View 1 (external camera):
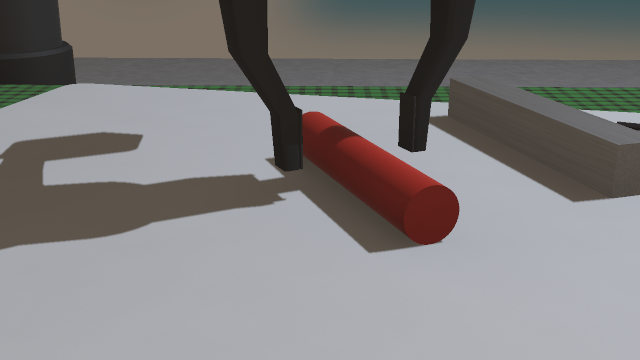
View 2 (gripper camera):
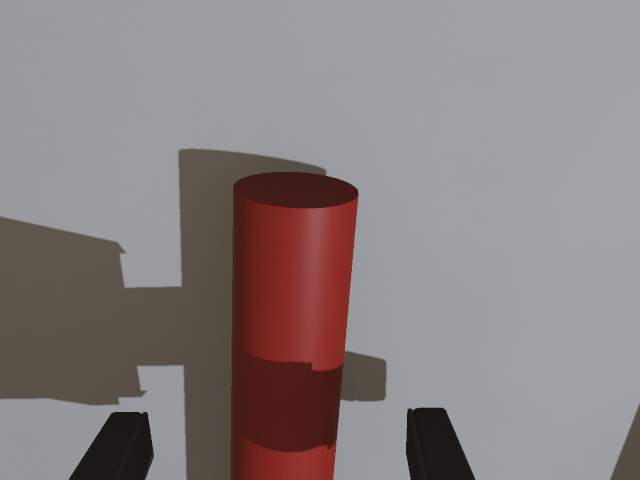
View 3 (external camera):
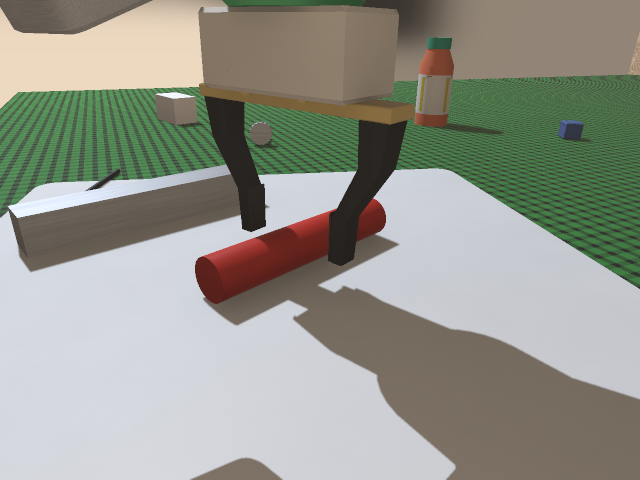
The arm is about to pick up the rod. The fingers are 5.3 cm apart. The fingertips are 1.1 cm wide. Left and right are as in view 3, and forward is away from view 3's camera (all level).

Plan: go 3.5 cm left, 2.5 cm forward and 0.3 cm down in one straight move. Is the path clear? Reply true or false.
false
